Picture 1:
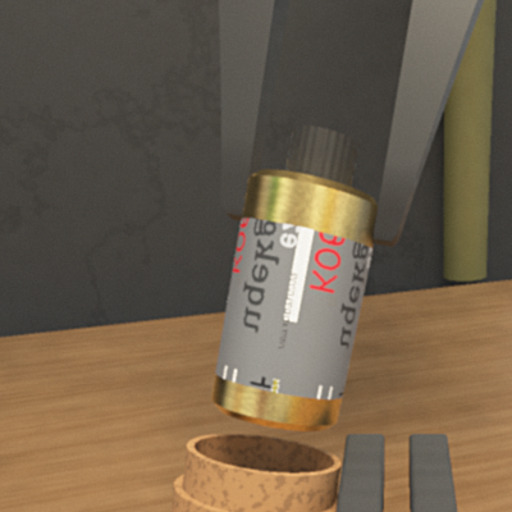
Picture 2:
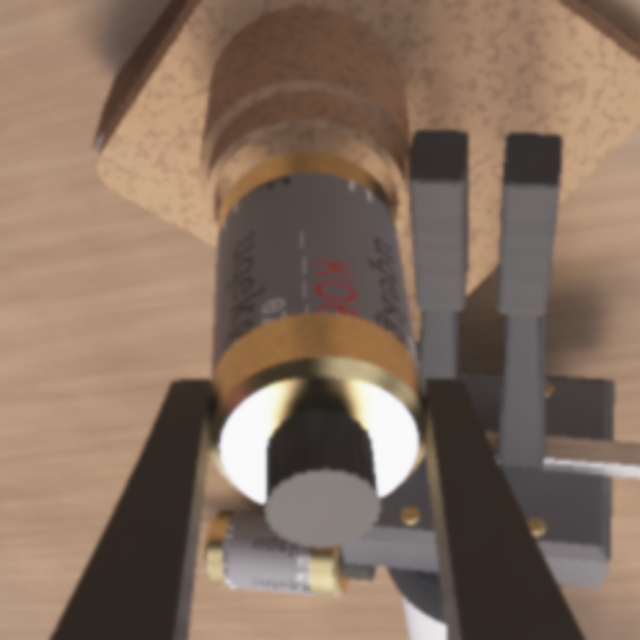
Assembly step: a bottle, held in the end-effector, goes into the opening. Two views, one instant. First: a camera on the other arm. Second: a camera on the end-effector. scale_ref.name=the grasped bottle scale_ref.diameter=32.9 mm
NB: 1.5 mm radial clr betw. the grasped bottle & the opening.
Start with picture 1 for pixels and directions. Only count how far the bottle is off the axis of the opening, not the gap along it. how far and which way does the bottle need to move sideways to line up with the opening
0.8 mm left
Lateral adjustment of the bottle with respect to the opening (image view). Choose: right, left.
Left
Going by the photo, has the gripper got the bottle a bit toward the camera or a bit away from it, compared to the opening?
A bit away from the camera, 3.0 mm.
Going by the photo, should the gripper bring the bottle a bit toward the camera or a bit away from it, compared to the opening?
A bit toward the camera, 3.0 mm.
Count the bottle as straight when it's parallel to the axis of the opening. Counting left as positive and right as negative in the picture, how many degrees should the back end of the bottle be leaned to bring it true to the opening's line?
2.4°
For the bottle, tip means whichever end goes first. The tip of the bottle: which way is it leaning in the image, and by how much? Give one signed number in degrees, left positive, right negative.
2.4°
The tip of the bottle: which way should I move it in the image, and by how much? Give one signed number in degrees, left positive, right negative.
-2.4°
